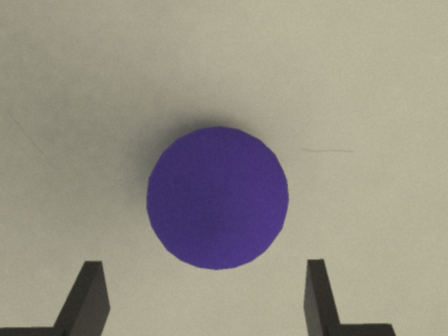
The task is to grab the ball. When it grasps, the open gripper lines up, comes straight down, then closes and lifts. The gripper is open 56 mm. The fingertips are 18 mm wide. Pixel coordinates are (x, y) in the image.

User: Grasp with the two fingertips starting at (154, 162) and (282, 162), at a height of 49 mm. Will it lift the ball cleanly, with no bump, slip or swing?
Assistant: No
